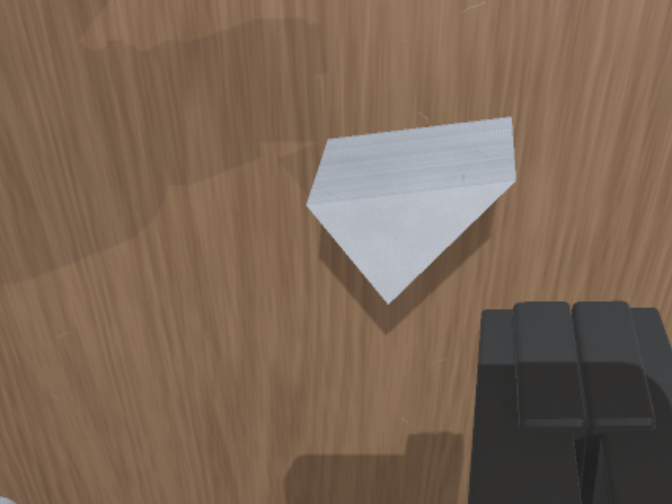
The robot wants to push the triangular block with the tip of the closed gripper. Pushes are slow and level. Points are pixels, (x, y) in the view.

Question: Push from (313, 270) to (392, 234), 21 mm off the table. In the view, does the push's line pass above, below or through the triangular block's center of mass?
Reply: Below it

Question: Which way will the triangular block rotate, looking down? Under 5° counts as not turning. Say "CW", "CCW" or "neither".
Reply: CCW
